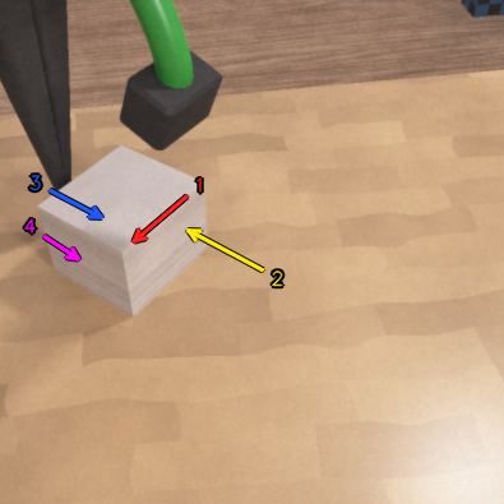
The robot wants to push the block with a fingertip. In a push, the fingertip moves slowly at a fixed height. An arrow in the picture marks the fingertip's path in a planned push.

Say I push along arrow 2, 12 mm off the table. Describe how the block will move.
It slides, and turns counterclockwise by about 10° (seen from above).
